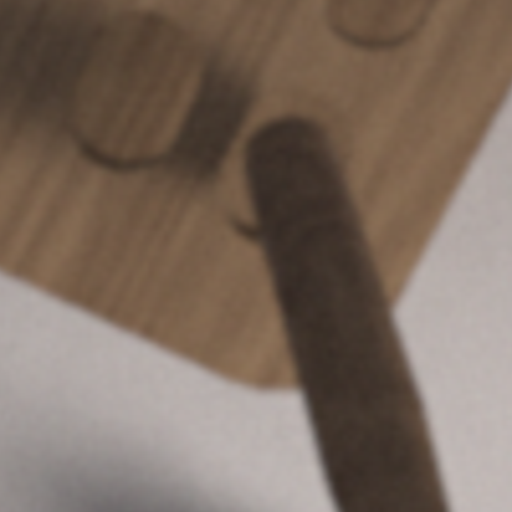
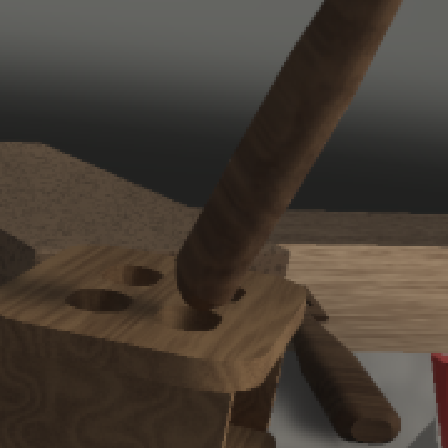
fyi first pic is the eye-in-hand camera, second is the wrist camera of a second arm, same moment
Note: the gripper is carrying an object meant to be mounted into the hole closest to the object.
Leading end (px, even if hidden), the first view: [288, 161]
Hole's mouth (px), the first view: [284, 168]
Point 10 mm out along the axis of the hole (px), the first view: [276, 189]
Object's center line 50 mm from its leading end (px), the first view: [379, 459]
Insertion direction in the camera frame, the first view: [-0.05, -0.28, 0.96]
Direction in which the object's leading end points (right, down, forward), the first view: [-0.27, -0.56, 0.78]
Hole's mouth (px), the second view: [187, 317]
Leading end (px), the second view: [193, 295]
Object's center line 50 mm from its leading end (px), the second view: [327, 64]
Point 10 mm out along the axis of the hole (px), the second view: [196, 267]
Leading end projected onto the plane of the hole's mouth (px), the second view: [189, 315]
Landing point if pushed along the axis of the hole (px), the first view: [291, 153]
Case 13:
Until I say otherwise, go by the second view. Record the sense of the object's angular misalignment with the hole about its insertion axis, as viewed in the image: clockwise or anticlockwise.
anticlockwise
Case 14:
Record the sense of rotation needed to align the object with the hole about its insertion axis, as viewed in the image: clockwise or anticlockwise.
clockwise
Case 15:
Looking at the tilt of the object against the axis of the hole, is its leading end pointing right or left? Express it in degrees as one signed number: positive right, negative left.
-18
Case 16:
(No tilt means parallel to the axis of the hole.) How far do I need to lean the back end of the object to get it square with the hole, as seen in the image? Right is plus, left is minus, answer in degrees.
-18°
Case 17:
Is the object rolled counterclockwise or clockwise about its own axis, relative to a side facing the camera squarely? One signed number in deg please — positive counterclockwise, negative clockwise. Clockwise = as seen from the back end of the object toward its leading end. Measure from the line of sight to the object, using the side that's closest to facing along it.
33
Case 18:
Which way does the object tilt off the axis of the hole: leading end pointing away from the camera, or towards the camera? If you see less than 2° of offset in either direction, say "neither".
Away
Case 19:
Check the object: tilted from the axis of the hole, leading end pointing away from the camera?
Yes
